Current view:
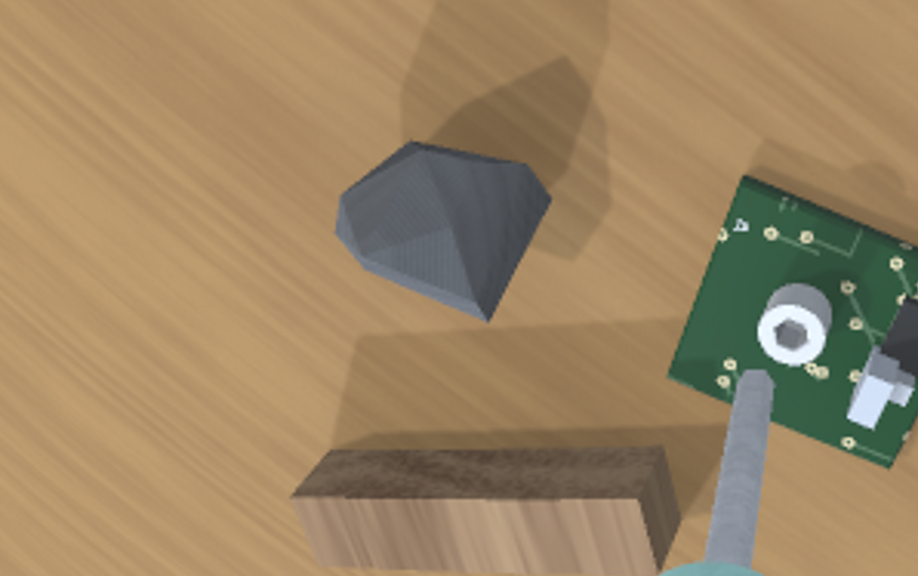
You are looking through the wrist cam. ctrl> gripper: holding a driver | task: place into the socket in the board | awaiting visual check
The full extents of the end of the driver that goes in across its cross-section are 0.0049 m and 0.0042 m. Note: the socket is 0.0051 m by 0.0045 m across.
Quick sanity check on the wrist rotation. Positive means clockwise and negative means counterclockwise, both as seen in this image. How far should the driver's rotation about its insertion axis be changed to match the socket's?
22°

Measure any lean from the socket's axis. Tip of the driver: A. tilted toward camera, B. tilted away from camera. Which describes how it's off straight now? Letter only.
B

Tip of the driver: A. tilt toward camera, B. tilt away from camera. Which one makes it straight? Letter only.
A

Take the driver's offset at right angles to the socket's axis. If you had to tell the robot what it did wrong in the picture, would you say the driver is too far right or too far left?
I'd say it's too far left.

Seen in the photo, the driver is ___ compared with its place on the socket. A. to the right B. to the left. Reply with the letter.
B

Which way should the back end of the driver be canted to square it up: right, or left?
It should be canted left.

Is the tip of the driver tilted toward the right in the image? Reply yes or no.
no

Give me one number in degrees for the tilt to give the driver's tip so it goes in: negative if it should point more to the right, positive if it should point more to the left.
-6°
